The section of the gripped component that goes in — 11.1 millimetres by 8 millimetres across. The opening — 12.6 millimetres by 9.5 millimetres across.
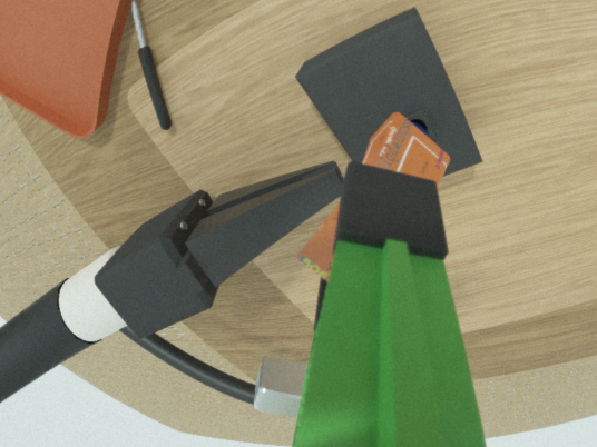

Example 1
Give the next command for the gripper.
Tilt the gripped component's rear end 11 deg right and 9 deg away from the camera, pivoting on its leading end. Roll it 25 deg clockwise, as seen from its rear end. Shift the gripped component 0.6 mm right and 1.4 mm away from the camera. Then guide it straight in.
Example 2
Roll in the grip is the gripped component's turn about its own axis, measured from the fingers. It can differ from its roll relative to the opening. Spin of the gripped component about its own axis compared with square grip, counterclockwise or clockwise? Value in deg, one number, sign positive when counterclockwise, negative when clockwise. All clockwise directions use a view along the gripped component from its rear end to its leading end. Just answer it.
-21
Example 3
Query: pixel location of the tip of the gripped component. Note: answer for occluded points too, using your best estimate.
(416, 132)
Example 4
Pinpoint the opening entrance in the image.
(417, 130)
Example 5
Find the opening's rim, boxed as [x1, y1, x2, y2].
[405, 118, 428, 141]
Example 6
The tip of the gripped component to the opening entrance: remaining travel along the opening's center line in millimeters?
4.6 mm
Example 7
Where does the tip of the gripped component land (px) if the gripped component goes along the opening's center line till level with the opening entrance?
(415, 127)
